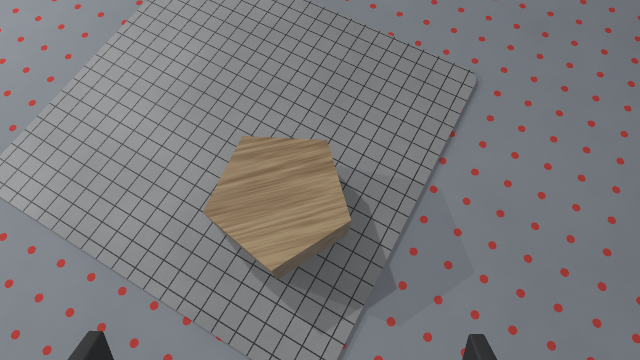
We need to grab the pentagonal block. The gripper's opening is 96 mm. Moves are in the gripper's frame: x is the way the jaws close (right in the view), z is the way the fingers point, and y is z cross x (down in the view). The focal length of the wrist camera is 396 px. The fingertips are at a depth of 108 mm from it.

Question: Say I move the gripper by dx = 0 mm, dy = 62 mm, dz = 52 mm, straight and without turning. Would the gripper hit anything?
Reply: No

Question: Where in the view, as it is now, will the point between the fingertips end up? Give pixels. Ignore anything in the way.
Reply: (301, 345)

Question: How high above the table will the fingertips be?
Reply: 40 mm

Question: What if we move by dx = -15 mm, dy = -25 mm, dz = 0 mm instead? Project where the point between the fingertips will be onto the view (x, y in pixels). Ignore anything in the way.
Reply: (221, 281)
